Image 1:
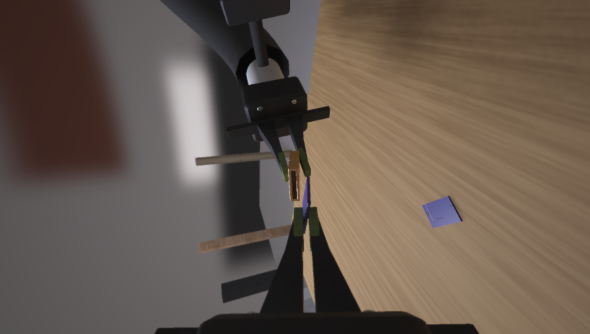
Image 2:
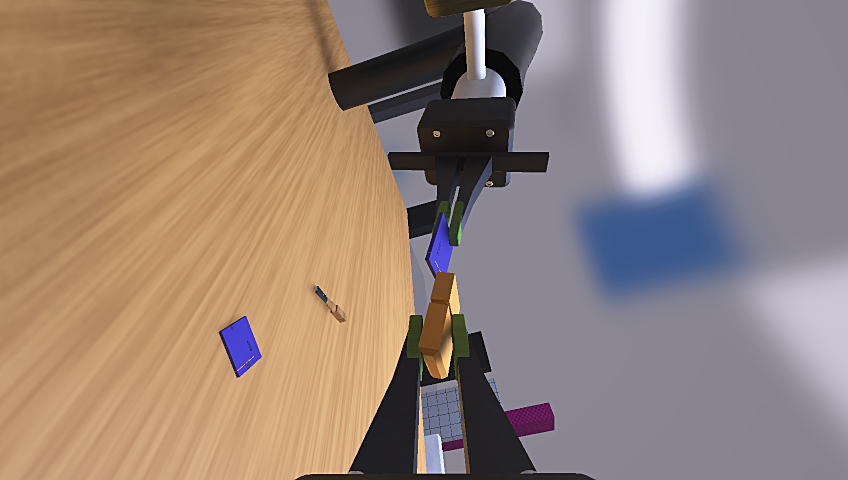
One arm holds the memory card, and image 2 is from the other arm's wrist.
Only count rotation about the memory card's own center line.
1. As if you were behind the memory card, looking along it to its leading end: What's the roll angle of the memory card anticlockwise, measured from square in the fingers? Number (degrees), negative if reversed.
-10.2

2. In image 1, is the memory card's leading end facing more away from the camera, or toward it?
away

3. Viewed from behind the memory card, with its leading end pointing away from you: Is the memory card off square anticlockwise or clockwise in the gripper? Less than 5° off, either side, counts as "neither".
clockwise
